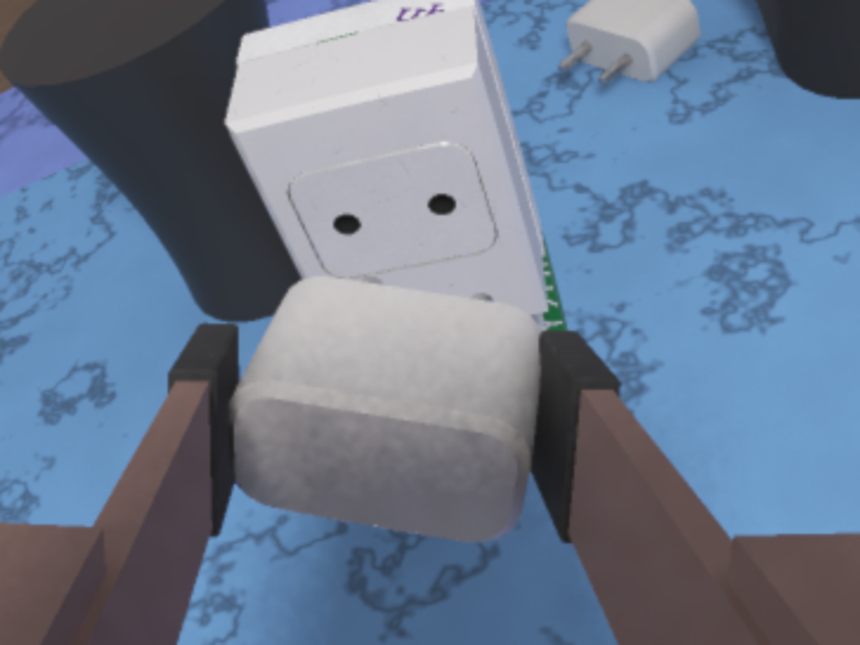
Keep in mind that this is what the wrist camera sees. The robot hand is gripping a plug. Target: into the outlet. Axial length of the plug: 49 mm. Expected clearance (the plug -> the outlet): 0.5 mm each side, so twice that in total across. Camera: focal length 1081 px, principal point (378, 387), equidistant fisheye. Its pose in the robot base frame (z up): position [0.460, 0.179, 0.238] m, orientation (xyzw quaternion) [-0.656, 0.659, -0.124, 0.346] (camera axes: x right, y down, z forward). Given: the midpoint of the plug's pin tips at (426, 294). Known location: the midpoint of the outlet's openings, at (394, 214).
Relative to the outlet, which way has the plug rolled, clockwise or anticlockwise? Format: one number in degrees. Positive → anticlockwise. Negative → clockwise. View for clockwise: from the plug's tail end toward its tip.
-19

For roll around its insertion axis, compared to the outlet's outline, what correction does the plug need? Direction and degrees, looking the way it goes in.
Counterclockwise 19°

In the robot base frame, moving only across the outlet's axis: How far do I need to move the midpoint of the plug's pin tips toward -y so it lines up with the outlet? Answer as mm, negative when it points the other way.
-7

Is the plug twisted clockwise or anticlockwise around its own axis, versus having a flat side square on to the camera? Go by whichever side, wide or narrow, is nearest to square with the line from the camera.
Anticlockwise

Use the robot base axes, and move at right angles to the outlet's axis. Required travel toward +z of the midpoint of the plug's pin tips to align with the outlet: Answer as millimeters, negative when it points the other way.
-4

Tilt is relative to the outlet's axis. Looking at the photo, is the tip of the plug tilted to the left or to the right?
To the right.

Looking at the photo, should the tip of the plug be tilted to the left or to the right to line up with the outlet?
To the left.

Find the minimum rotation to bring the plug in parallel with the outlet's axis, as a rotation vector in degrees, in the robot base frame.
[1, -18, 4]

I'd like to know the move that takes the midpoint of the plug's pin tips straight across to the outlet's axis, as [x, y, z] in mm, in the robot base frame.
[-0.6, 7.4, -3.6]

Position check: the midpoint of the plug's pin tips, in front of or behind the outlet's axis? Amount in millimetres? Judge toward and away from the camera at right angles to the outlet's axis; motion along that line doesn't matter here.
In front, 6 mm

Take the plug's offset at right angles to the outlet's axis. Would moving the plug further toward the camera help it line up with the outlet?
No

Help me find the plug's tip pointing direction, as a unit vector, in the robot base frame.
[0.95, 0.00, -0.31]

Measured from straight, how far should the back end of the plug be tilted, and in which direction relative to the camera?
16°, away from the camera
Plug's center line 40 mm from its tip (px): (384, 431)
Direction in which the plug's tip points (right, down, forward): [0.19, -0.55, 0.81]
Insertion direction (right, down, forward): [0.03, -0.77, 0.64]
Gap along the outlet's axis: 27 mm
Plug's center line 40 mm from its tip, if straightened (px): (426, 488)
